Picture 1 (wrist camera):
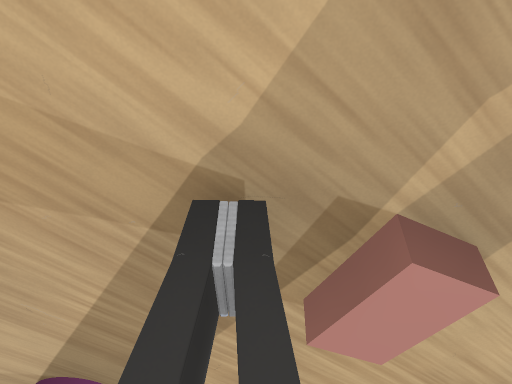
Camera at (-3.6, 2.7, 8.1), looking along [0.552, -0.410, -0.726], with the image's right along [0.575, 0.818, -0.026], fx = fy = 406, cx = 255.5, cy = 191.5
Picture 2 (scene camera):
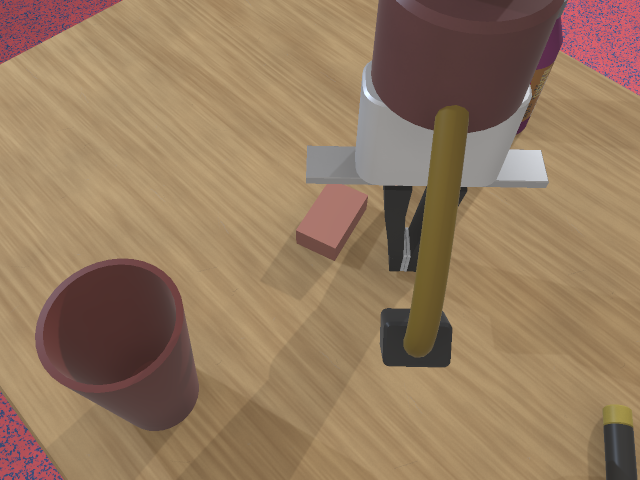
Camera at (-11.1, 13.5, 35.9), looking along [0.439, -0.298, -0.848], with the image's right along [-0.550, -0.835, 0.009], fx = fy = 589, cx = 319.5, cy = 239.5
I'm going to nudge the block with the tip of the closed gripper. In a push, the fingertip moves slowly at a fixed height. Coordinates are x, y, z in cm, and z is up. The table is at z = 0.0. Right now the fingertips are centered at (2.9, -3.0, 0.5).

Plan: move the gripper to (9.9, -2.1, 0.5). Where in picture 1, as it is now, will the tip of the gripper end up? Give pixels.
(367, 326)

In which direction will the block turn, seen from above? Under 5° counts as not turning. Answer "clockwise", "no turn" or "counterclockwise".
counterclockwise

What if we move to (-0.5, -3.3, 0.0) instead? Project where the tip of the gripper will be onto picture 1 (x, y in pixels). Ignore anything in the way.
(136, 141)
